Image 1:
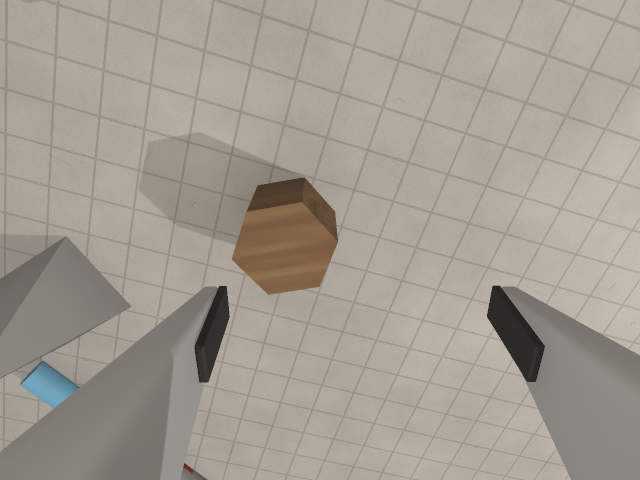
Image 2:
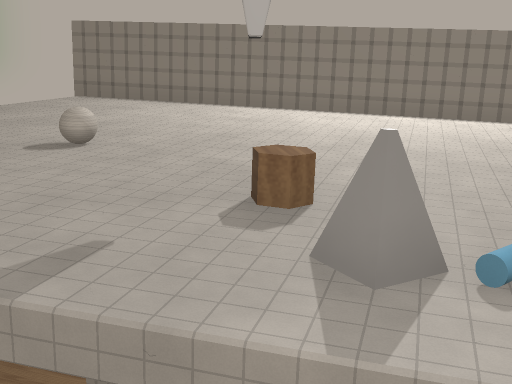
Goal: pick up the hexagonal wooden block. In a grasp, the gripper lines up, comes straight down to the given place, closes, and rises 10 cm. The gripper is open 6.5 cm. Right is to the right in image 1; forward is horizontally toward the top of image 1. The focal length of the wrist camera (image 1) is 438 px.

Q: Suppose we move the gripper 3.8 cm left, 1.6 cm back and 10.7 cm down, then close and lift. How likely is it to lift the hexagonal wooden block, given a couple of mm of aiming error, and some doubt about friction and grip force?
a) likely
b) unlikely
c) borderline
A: b

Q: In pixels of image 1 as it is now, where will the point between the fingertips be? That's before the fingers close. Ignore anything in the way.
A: (261, 211)

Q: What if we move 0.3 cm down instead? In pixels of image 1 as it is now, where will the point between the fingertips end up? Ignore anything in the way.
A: (357, 294)

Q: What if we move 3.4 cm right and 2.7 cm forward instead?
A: (512, 197)

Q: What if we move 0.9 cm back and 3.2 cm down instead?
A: (350, 272)

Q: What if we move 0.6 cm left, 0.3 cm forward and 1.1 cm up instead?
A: (337, 316)
